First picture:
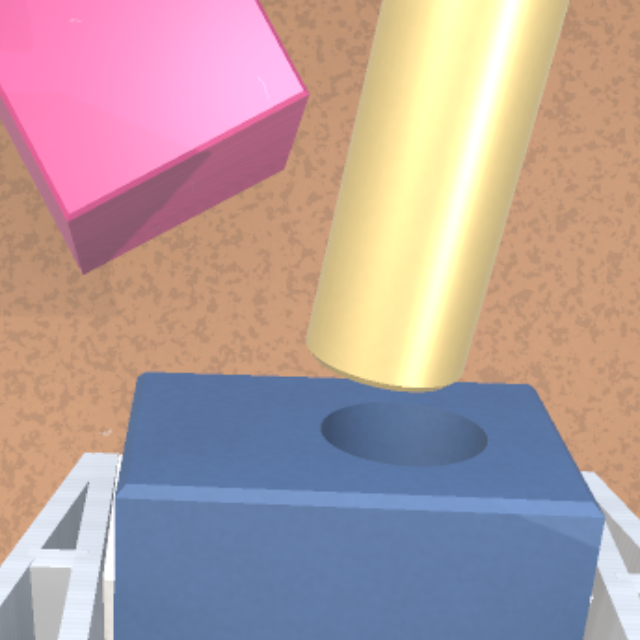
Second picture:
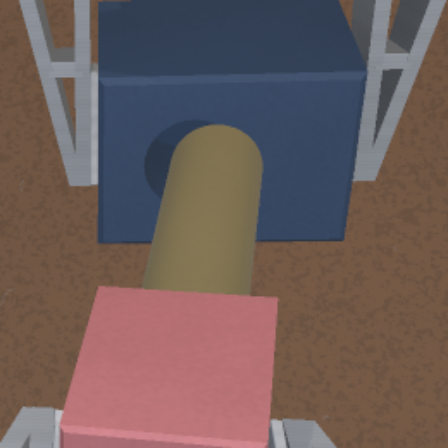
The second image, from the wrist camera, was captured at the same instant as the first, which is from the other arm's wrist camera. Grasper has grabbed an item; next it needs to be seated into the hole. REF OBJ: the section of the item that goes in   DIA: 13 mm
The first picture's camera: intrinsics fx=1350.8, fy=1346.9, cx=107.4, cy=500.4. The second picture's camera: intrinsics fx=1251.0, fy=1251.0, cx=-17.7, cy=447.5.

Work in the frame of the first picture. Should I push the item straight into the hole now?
Not yet. Swing the item's rear end 8° left, pivoting on its tip. Shift the item 2.4 mm right and 4.0 mm away from the camera. Then slide it straight in.
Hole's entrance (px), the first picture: (403, 432)
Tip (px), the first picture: (381, 363)
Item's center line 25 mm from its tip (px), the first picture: (461, 52)
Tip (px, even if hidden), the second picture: (216, 165)
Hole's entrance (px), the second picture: (192, 164)
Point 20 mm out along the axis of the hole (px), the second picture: (200, 230)
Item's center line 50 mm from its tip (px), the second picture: (184, 357)
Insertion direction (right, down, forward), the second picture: [0.07, -0.63, 0.77]
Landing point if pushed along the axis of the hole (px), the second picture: (213, 142)
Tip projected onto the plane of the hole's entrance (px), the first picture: (373, 447)
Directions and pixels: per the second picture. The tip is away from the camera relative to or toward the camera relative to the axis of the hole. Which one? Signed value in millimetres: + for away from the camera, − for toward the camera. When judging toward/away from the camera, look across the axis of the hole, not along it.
-3.0
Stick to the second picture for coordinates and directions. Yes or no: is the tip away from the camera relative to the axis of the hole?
No
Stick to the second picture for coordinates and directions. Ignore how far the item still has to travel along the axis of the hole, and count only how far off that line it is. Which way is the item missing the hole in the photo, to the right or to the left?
It's missing it to the right.
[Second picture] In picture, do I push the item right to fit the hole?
No
